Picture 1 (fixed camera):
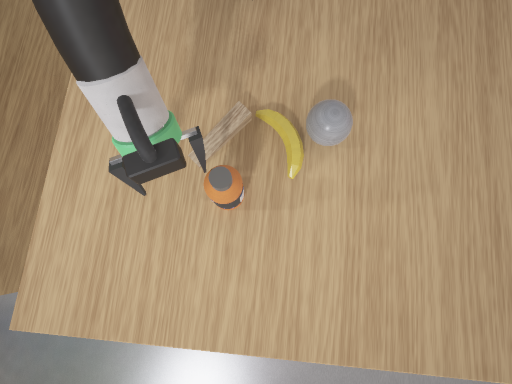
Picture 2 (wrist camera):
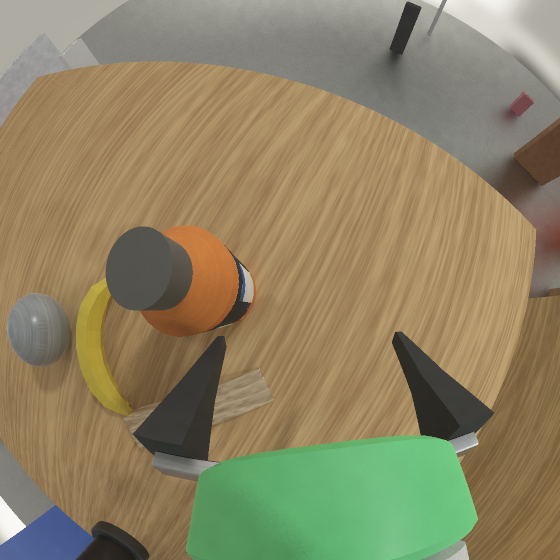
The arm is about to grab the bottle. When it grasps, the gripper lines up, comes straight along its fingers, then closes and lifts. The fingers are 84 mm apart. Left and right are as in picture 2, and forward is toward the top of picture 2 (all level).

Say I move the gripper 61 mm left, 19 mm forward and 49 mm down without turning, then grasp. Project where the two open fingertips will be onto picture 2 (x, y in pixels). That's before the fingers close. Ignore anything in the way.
[163, 302] and [276, 303]

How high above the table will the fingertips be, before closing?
20 mm

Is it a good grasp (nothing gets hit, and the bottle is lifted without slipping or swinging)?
Yes.
